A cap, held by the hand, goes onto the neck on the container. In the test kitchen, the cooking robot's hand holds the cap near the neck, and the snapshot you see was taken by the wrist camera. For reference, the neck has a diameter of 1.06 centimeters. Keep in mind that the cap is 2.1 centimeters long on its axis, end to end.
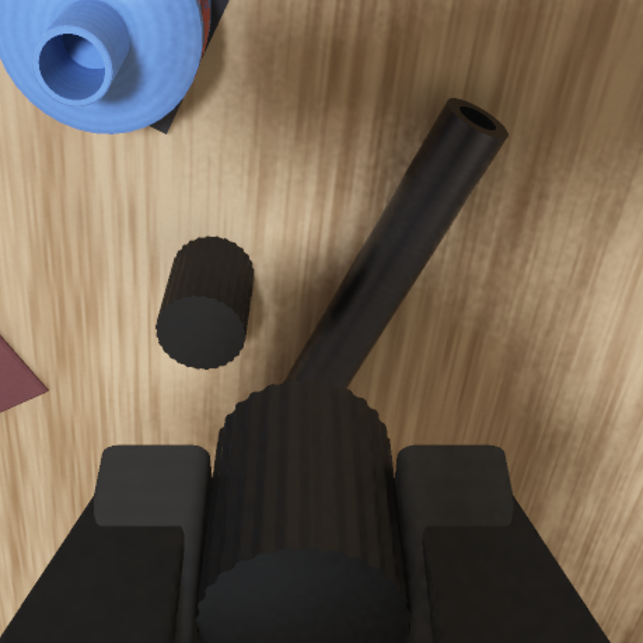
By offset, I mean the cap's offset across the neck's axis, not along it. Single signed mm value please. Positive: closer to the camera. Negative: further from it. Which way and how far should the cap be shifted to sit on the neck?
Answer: 8.2

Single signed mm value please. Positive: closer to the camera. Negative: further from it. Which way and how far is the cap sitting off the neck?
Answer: -8.2

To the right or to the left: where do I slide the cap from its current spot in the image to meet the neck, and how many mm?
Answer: To the left, 35.0 mm
